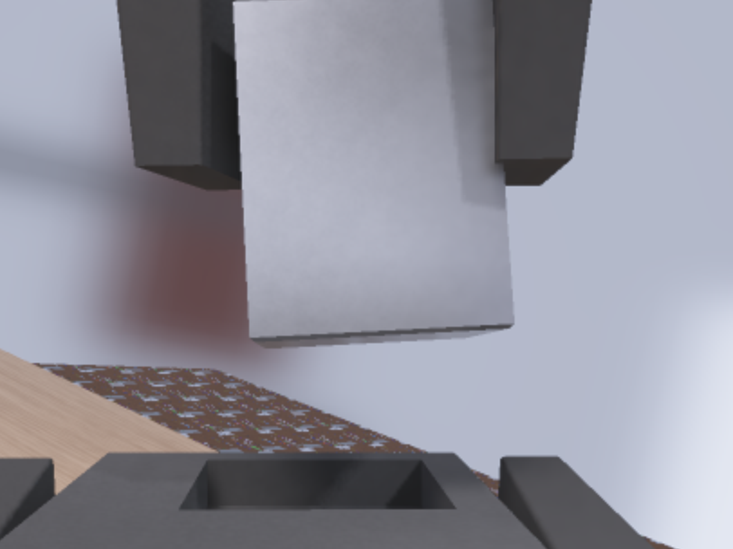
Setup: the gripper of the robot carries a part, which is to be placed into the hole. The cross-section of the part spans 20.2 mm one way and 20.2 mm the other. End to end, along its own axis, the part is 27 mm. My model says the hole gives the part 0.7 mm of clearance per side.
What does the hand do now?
Tilt the part's tail end 3 degrees right and 5 degrees towards the camera, pivoting on its leading end. Shift the part 0.5 cm left and 0.1 cm away from the camera. Then slide it straight in.

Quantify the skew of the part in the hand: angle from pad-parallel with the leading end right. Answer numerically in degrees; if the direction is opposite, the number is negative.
4

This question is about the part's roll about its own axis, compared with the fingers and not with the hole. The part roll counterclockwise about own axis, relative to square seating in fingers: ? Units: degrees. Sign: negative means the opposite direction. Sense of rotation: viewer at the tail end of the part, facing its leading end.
9

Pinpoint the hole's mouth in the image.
(315, 481)

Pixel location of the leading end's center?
(372, 340)

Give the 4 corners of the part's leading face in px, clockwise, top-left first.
(249, 342), (514, 328), (468, 338), (262, 349)

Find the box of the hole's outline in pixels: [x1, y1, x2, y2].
[178, 459, 456, 510]

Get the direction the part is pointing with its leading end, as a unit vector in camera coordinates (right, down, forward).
[0.05, 1.00, -0.07]

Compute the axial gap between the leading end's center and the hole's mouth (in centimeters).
1.3 cm

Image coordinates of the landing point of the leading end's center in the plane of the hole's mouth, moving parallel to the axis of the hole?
(372, 484)

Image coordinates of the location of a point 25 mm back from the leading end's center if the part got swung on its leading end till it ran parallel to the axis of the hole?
(372, 50)
